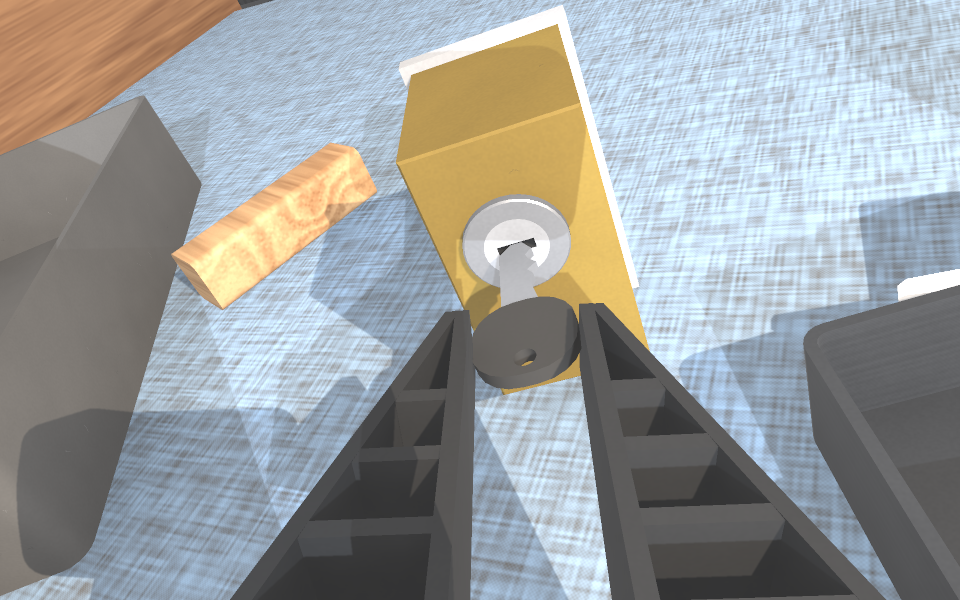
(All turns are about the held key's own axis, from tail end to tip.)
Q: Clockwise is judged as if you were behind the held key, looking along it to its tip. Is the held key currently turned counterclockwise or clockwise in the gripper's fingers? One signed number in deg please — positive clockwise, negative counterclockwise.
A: -15
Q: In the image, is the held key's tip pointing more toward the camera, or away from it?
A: Away
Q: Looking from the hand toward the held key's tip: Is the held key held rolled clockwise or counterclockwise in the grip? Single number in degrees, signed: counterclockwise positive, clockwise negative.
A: 15
